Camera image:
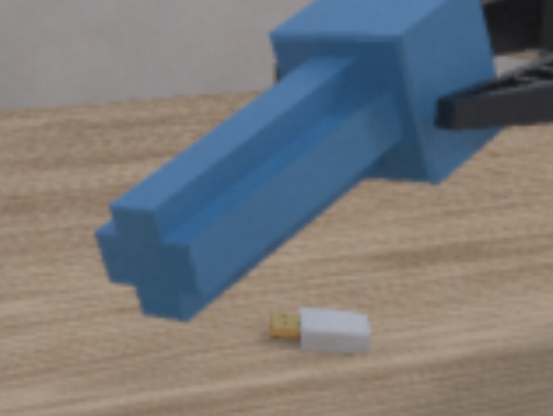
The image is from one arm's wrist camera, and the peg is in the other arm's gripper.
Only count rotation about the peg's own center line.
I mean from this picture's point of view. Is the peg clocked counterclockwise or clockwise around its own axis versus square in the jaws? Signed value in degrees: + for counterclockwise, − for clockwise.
10

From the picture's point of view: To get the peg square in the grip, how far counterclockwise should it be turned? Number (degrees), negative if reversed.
-10

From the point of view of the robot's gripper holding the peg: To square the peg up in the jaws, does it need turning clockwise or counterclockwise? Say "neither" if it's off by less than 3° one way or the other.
Counterclockwise

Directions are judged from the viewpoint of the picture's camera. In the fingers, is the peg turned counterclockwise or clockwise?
Counterclockwise
